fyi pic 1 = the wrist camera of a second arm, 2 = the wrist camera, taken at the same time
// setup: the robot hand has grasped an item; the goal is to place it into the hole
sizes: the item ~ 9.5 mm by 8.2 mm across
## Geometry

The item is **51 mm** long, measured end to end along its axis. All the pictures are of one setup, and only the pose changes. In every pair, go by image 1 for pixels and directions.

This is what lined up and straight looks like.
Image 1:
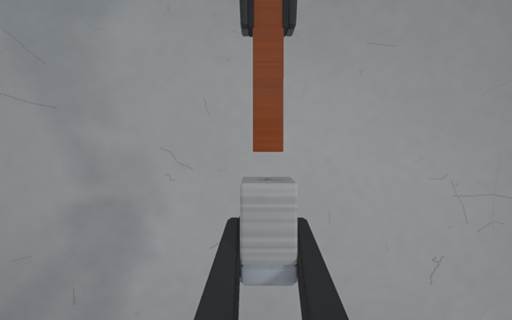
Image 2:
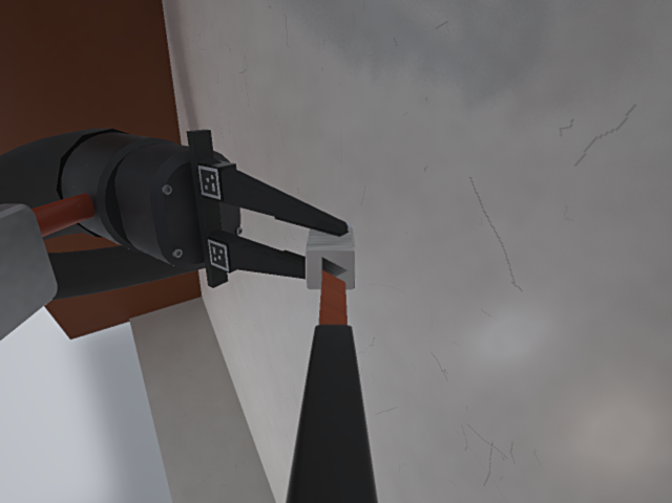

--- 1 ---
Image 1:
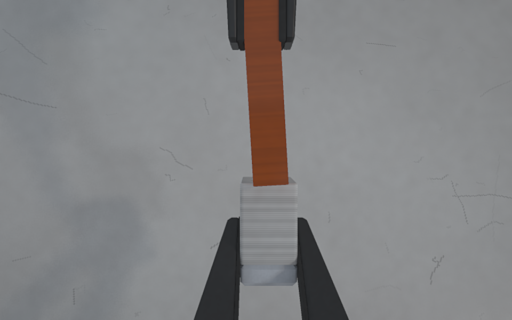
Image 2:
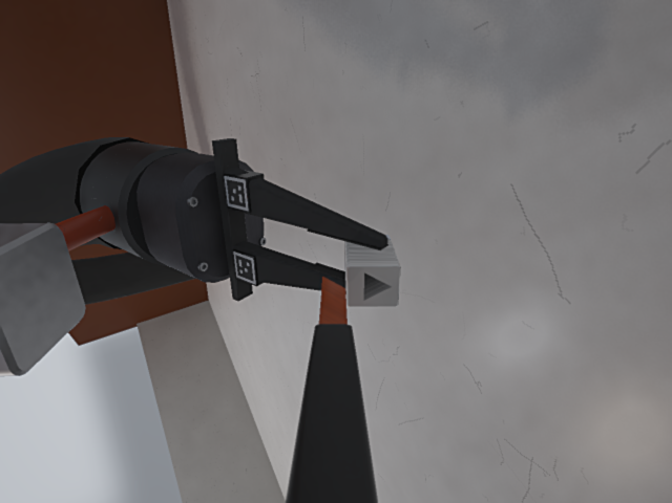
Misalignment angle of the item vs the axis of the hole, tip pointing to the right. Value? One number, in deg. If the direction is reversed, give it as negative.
3
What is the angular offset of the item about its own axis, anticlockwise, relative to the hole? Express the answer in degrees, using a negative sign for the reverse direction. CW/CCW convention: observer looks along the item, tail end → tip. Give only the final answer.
-1
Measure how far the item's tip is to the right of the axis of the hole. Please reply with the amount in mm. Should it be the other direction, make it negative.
0.9

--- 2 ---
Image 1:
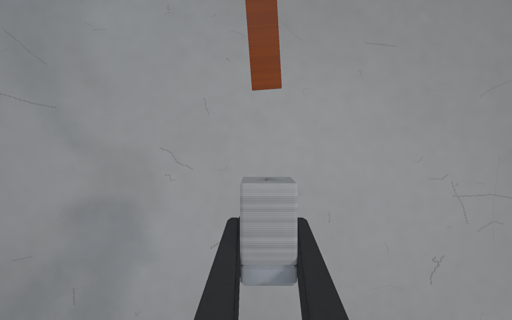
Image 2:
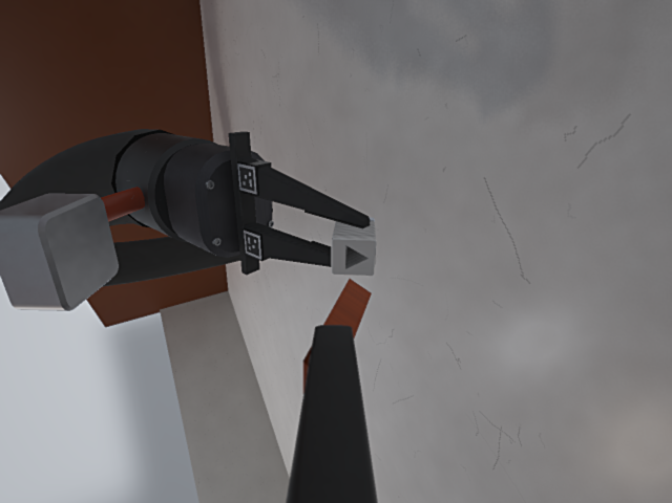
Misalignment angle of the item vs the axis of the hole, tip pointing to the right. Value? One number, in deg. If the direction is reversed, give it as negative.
4
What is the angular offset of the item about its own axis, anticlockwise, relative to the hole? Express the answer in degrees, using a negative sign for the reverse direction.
0
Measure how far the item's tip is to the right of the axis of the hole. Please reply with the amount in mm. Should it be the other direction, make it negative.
-0.4

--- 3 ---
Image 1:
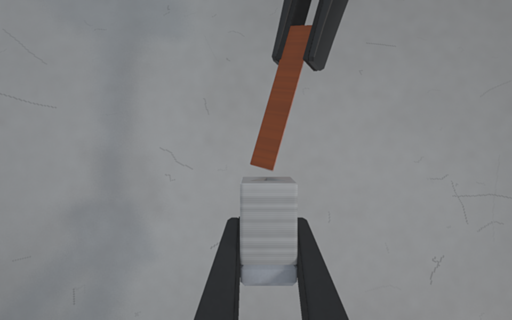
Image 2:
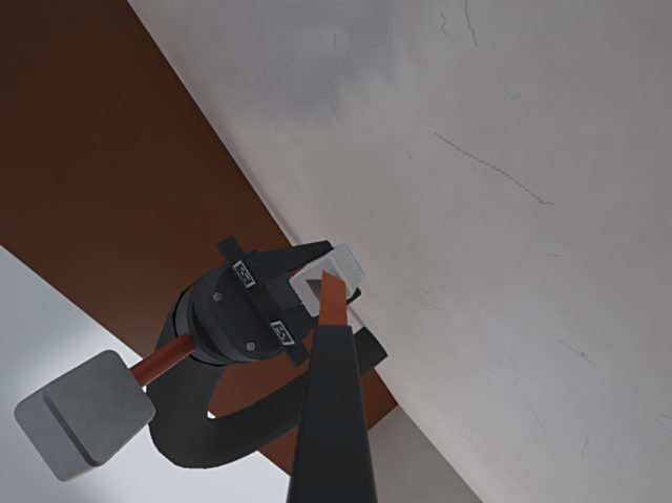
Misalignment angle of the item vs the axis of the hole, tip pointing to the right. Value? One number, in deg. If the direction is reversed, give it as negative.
-16
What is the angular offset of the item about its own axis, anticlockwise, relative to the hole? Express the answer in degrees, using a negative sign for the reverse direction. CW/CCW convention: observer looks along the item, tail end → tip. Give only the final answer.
-35
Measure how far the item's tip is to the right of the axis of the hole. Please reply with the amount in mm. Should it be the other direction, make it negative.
-0.8
